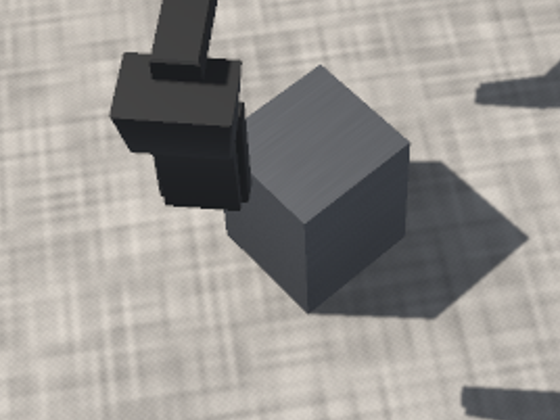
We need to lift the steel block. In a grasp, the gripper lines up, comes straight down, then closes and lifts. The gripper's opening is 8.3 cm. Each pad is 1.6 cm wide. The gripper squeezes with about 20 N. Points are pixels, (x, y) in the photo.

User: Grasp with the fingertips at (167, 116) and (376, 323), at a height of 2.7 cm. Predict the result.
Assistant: It's held firmly, and lifts cleanly.
